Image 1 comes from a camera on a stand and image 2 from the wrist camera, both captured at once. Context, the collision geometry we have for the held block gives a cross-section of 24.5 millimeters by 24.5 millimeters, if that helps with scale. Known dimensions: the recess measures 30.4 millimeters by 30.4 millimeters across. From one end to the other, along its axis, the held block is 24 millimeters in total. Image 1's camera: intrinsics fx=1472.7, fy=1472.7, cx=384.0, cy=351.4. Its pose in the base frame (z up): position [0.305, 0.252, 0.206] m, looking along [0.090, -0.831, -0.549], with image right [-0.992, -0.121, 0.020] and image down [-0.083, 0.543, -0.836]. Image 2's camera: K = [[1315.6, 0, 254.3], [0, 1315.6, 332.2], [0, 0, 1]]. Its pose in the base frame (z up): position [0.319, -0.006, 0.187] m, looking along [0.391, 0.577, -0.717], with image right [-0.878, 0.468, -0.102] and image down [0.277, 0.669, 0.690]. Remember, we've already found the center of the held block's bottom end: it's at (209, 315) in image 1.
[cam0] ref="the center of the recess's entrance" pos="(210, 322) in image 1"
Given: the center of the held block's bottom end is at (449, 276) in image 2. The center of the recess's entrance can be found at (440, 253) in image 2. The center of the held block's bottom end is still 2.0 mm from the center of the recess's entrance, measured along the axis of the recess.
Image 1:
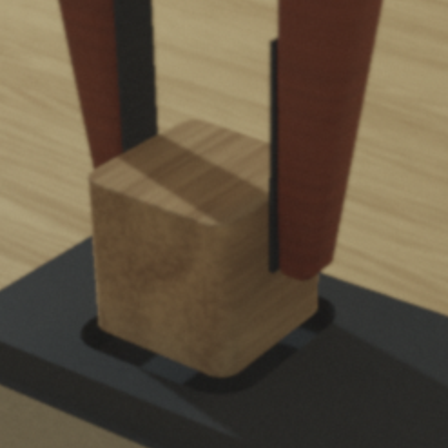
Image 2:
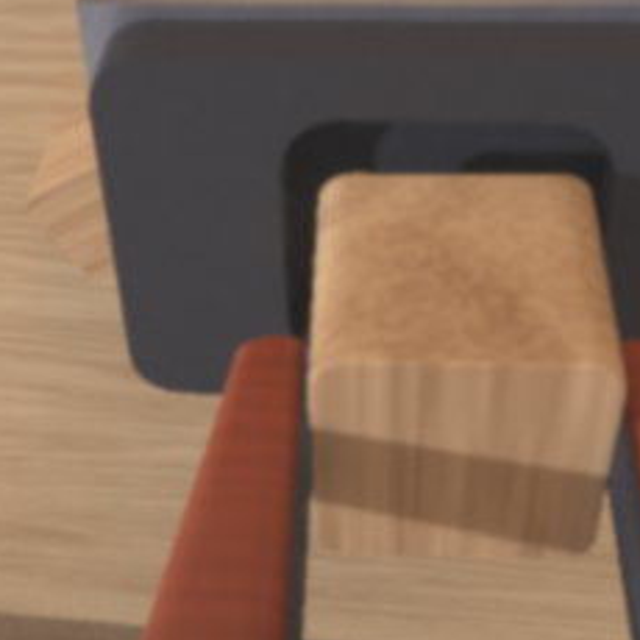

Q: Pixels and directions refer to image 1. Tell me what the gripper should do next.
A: It's lined up and straight, so guide it straight in.

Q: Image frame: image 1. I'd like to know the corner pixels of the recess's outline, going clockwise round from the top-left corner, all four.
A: (63, 337), (193, 252), (351, 307), (230, 404)

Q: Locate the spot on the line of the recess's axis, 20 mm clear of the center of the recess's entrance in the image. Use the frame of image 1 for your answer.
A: (204, 202)

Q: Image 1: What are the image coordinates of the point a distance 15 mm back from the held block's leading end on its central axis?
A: (207, 226)

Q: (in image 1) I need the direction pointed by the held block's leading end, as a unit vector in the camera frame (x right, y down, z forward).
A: [-0.05, 0.83, 0.56]

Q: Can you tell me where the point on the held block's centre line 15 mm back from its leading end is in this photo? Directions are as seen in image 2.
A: (455, 389)

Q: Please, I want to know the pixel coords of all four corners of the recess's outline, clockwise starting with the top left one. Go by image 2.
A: (277, 119), (624, 124), (583, 370), (288, 360)

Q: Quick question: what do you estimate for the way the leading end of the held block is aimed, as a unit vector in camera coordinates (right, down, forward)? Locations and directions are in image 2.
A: [0.07, -0.69, 0.72]

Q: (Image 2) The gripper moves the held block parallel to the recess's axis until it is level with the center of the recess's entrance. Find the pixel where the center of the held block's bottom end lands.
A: (449, 262)

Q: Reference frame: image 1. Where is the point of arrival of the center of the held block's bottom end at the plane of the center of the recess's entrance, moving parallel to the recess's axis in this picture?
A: (210, 327)
